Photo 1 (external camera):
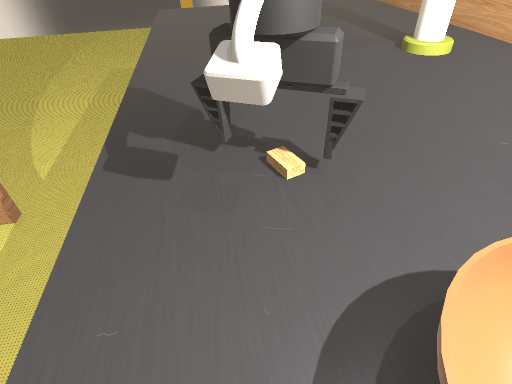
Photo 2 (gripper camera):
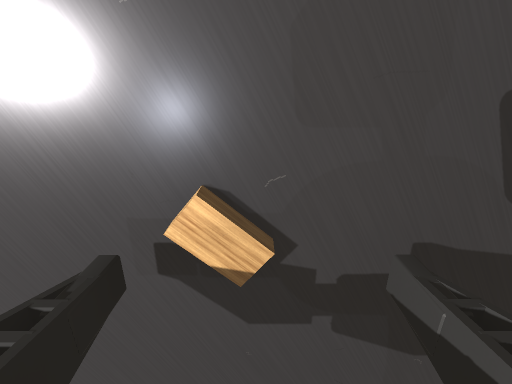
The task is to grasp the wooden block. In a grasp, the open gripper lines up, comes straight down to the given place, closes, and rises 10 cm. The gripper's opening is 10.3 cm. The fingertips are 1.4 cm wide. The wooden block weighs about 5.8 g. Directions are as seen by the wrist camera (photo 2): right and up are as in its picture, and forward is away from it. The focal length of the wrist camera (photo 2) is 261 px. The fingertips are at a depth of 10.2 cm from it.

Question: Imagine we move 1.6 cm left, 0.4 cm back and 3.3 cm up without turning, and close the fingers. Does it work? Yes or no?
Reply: No

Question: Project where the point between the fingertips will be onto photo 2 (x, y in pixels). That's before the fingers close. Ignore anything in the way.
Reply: (214, 187)

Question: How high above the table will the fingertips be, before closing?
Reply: 0.9 cm

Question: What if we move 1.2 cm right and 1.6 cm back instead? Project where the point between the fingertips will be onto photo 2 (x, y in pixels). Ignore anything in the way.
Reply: (291, 287)

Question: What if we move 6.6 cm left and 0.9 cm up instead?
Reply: (87, 249)

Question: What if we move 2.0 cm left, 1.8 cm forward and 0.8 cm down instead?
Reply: (212, 278)

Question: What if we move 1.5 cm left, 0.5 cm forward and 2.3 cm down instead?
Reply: (220, 325)
